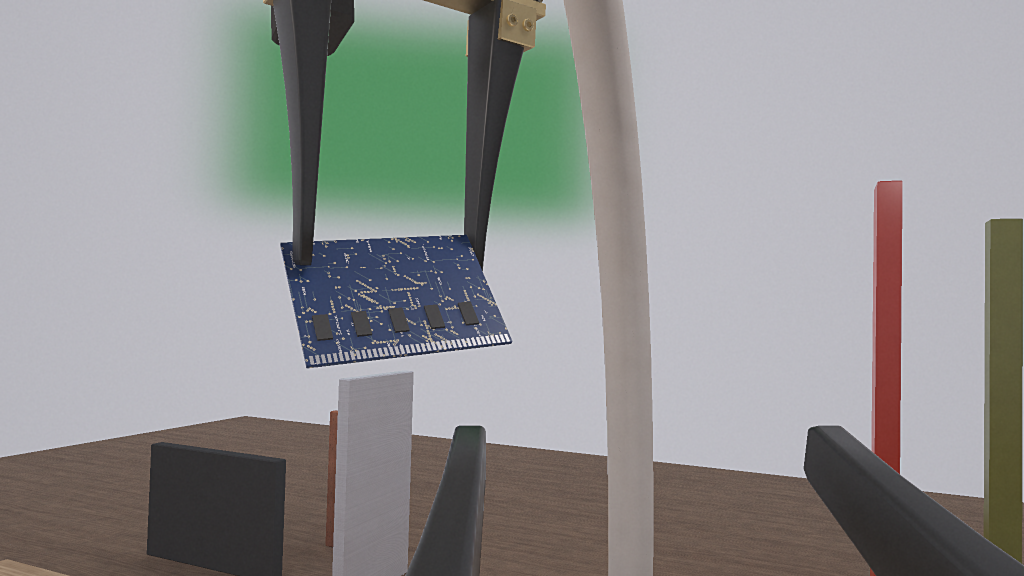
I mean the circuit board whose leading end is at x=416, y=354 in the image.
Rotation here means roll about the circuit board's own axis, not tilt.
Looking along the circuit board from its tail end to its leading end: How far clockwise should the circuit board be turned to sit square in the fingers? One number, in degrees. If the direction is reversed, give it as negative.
-9.7
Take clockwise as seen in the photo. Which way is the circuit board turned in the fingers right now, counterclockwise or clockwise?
counterclockwise
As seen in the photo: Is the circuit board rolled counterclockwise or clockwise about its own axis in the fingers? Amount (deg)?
counterclockwise, 9.7°
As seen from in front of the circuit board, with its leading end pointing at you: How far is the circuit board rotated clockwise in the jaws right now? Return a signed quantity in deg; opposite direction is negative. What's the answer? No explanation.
-9.7
